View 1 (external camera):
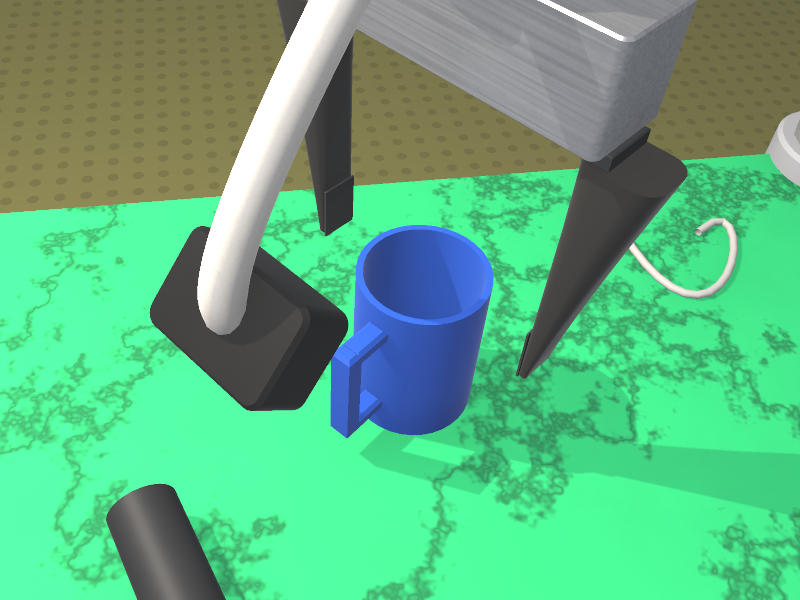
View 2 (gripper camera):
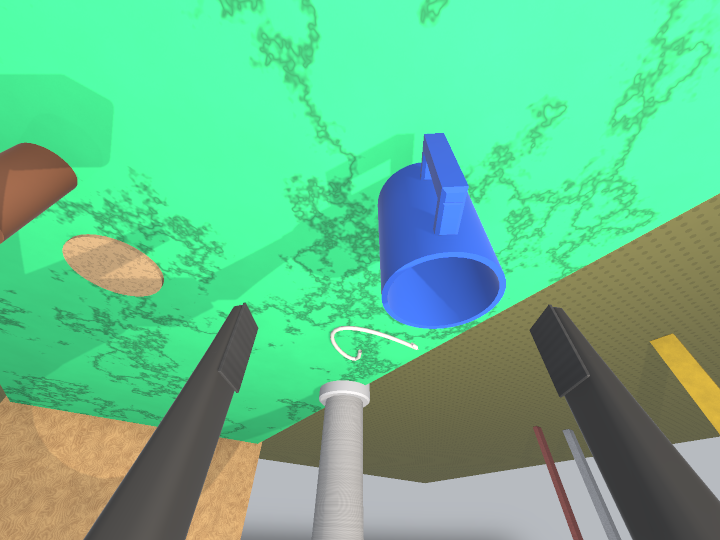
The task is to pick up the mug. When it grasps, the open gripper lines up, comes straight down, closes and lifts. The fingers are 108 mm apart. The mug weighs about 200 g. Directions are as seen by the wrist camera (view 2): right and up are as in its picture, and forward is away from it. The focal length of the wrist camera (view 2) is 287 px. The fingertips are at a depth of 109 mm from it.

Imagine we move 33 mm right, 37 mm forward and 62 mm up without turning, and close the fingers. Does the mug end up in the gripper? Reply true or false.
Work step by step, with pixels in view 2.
Open fingertips: (345, 182) and (559, 181)
Their height above the table: 66 mm
Way in: clear.
The fingers overlap it by 17 mm from their tips.
Width at the pads: 11 mm
Once gripped, the pads press on it head-on.
Weight: about 200 g
Center of mass: (429, 229), 50 mm horizontally from the middle of where it's gripped
The pads can hold that.
Answer: true

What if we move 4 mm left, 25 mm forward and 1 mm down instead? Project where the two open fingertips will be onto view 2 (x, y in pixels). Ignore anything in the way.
(263, 308) and (494, 310)

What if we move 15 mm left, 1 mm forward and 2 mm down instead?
(216, 321) and (497, 323)
